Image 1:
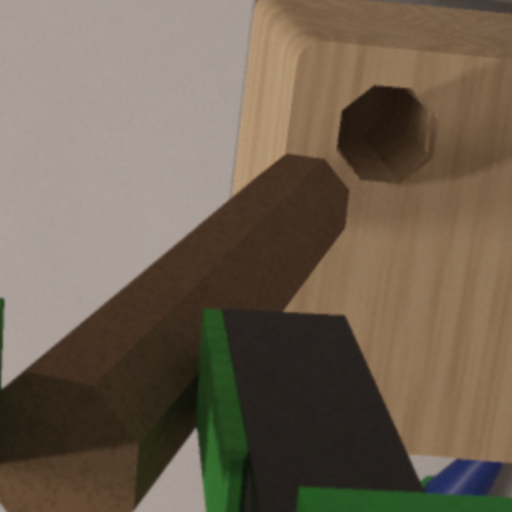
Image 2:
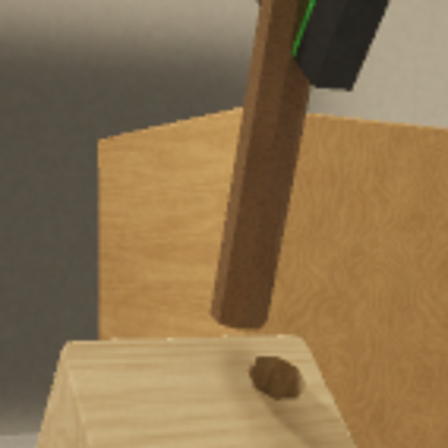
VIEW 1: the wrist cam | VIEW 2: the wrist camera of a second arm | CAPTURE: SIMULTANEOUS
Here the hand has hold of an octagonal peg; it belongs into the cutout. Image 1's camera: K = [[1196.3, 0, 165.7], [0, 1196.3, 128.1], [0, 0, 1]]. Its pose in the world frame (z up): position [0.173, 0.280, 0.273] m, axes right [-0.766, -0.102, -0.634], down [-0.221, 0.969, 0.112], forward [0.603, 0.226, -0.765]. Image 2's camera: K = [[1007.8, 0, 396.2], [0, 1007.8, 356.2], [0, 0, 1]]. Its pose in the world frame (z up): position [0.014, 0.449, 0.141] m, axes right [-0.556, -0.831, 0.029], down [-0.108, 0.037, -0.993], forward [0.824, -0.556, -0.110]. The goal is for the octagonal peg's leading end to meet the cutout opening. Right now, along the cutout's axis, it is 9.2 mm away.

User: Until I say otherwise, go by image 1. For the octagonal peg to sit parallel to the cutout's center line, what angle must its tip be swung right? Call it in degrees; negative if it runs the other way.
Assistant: -21

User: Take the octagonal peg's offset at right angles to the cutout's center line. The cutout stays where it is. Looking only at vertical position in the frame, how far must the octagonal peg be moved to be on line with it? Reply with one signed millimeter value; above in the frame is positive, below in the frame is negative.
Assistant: +8.3 mm

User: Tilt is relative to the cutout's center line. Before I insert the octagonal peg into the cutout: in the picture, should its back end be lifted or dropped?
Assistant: Dropped

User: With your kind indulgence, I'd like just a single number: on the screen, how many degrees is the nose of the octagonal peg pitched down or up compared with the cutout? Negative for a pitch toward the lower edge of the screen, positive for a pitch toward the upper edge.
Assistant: -2°

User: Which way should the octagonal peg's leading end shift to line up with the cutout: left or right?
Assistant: Right
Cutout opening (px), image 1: (387, 134)
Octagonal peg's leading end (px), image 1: (300, 201)
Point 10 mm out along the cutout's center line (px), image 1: (400, 150)
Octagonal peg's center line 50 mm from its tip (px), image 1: (203, 303)
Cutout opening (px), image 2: (277, 377)
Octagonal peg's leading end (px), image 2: (238, 318)
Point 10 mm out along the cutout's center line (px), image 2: (288, 353)
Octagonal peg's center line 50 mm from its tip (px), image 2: (269, 140)
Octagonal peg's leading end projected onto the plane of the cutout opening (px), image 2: (228, 341)
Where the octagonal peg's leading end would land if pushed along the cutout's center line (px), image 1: (293, 185)
